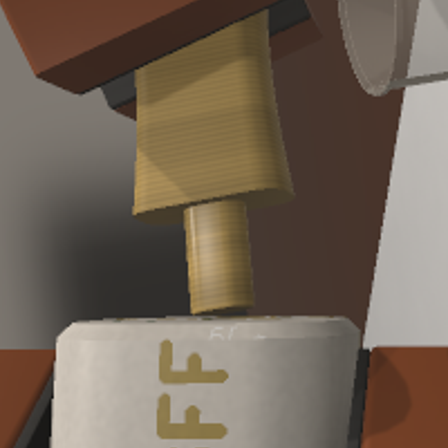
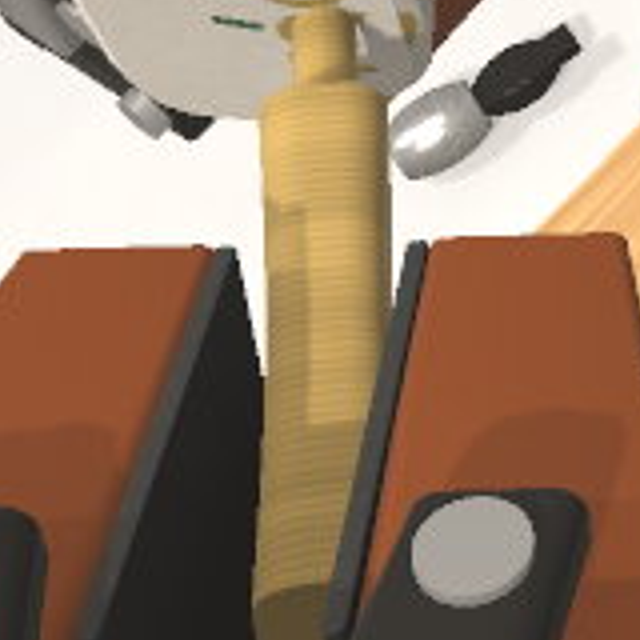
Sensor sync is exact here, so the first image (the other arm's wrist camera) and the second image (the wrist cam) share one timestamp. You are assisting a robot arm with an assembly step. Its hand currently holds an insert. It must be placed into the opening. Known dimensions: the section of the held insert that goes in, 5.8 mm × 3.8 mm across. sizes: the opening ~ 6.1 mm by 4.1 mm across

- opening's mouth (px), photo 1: (242, 318)
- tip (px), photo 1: (223, 310)
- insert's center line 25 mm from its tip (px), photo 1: (202, 58)
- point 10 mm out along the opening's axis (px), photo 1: (245, 208)
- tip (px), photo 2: (325, 34)
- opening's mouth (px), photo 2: (331, 39)
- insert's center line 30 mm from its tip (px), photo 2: (334, 495)
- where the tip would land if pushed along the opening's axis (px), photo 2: (326, 25)
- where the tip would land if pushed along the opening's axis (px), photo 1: (223, 318)

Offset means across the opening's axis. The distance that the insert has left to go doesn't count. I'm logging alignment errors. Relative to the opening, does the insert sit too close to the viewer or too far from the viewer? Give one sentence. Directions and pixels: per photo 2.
It sits too close to the viewer.

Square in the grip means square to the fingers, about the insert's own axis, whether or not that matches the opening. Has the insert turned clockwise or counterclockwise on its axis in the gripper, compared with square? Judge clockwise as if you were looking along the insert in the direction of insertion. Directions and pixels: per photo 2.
clockwise

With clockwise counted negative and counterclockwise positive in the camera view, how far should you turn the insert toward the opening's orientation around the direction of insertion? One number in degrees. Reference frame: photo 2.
+8°

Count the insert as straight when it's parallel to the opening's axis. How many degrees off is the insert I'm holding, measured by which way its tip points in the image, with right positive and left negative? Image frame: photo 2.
-5°

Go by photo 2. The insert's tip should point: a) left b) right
b

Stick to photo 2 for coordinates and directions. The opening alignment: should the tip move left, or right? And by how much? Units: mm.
0 mm

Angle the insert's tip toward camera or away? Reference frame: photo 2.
toward

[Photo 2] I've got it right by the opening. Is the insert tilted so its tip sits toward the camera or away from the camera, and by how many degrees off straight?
Tip away from the camera, 10°
